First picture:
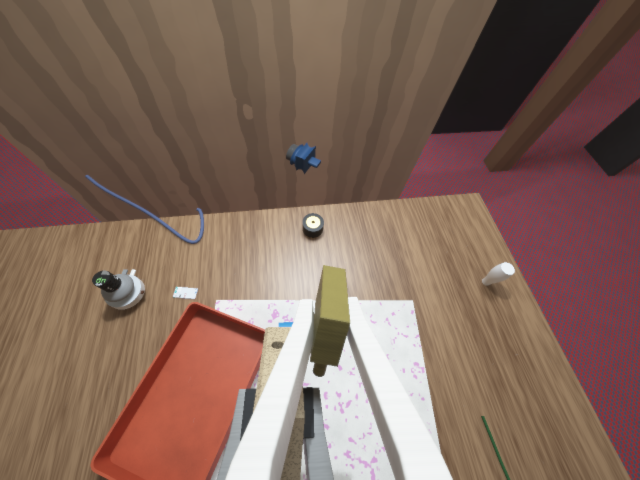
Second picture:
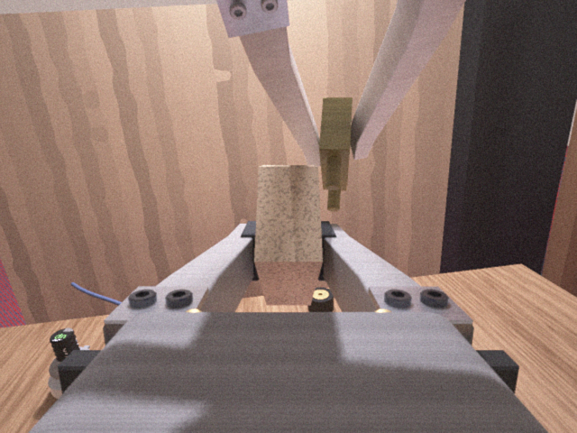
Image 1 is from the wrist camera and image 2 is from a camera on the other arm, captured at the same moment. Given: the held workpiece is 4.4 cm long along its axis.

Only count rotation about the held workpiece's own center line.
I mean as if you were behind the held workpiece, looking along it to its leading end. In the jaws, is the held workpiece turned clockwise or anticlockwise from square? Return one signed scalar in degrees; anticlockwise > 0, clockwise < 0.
-2.2
